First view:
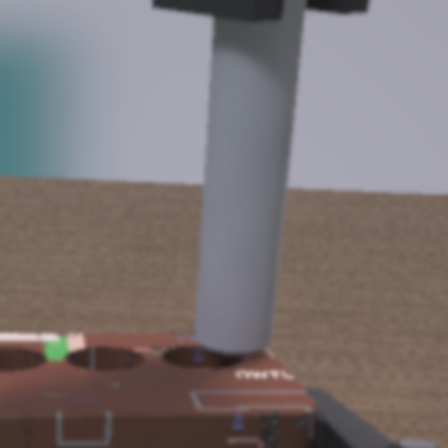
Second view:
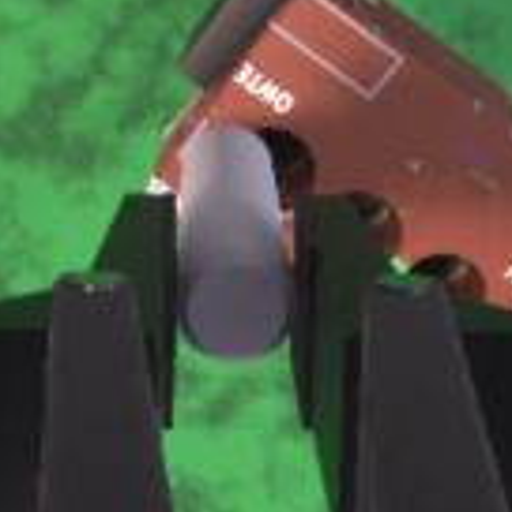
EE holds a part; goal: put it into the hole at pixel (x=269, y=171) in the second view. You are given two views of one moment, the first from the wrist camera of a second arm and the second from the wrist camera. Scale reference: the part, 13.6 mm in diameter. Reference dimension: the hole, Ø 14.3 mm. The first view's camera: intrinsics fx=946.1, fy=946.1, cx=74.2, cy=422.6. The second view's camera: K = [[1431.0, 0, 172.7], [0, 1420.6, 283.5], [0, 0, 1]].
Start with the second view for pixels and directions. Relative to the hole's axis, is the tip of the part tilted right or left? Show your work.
Tip at [226, 166]
50 mm back along its center line: [233, 266]
If it were straight, that would be at [201, 297]
The difference has a component of 27.3 px right
At about 8.28 px/mm, that's 27.3 / 8.28 = 3.3 mm
Its back end leans asin(3.3 / 50) = 4° that way, so its tip points left
=> Left
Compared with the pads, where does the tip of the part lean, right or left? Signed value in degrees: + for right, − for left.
0
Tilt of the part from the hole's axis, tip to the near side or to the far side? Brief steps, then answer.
If it were straight, the part would be seen about 19° from end-on
It's seen about 14° from end-on
Its back end leans 19 - 14 = 5° to the near side, so its tip points to the far side
=> Far side
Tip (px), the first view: [232, 344]
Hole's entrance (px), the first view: [201, 357]
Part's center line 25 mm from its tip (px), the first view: [243, 205]
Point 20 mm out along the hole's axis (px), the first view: [208, 242]
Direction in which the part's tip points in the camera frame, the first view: [0.00, 0.89, 0.46]
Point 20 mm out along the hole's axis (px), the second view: [264, 217]
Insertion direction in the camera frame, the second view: [0.09, -0.40, 0.91]
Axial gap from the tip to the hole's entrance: 1.3 mm
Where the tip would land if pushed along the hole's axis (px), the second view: [227, 163]
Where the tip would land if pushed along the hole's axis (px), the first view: [232, 351]
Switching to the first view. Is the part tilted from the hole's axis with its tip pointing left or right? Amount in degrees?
0°
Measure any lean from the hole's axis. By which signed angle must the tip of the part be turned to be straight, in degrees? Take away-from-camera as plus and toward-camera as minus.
-6°
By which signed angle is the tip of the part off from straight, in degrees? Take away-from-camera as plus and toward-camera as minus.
+6°
